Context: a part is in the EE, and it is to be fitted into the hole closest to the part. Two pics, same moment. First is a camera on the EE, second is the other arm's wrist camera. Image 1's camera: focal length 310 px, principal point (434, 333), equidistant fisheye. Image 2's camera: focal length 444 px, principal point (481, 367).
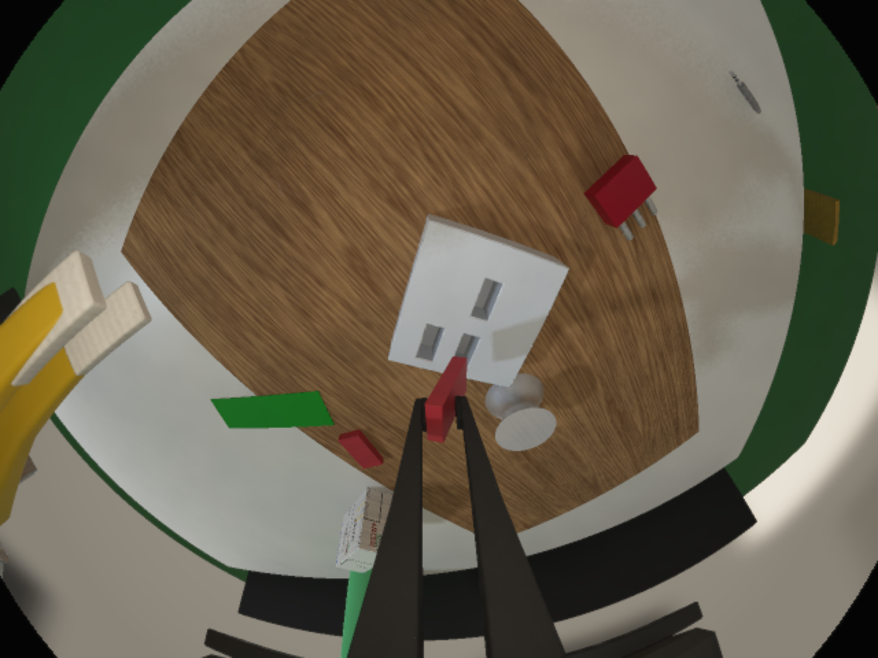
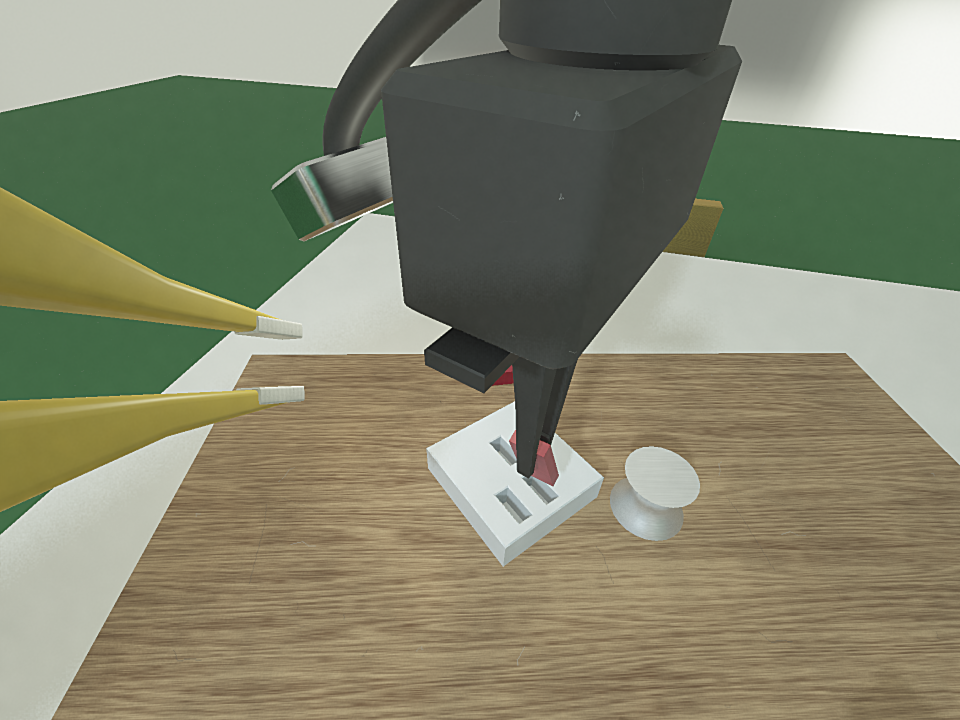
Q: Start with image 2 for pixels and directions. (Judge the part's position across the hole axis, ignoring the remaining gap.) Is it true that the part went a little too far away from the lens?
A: No
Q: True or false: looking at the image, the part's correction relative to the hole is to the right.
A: True
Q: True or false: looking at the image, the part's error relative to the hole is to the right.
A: False
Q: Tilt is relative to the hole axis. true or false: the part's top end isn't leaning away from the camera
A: true
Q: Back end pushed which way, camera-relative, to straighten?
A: Away from the camera.
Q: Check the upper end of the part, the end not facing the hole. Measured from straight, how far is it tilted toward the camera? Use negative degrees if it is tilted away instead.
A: 17°
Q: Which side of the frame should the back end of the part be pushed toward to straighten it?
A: Right
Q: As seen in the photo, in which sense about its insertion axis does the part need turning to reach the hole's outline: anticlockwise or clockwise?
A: clockwise
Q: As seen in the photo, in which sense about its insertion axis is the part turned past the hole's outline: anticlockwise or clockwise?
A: anticlockwise
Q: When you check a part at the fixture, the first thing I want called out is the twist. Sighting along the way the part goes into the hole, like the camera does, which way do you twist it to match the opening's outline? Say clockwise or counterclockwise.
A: clockwise
